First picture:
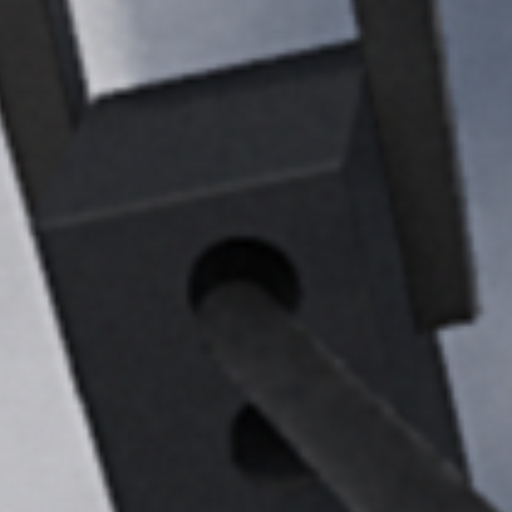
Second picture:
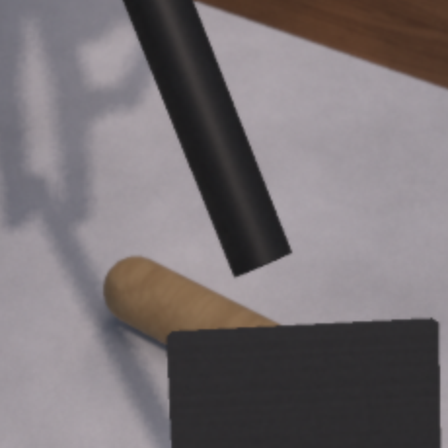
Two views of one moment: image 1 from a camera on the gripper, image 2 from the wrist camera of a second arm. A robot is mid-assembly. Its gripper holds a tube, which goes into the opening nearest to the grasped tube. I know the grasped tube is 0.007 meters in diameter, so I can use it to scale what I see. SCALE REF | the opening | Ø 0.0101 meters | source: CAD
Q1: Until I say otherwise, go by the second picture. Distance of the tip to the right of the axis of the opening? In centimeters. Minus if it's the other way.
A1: 0.0
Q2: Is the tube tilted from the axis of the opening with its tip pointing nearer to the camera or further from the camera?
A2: further
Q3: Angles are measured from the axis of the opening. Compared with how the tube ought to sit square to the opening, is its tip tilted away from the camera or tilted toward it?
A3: Away from the camera
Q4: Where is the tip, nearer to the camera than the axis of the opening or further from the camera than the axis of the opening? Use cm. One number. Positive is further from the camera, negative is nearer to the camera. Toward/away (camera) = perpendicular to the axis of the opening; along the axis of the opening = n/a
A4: 0.0
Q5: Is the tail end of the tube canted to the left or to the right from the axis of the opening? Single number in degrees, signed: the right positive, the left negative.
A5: -20
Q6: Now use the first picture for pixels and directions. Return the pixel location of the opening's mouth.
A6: (244, 291)
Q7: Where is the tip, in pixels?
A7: (236, 322)
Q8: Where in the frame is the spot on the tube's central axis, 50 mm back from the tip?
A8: (406, 493)
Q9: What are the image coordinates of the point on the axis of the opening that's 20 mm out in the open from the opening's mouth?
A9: (220, 374)
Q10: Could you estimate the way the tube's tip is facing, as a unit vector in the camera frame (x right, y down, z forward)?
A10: [-0.27, -0.37, 0.89]
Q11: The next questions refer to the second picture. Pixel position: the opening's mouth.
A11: (265, 329)
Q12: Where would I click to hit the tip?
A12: (263, 265)
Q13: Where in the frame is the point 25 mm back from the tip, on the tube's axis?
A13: (176, 47)
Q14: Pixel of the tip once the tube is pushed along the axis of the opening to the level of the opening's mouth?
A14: (265, 329)
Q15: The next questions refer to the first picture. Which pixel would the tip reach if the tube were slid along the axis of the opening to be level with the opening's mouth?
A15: (244, 294)
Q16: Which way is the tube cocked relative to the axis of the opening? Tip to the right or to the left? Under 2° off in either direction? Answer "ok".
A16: left
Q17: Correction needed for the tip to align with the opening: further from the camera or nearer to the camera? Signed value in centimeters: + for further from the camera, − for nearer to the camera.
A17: 0.0
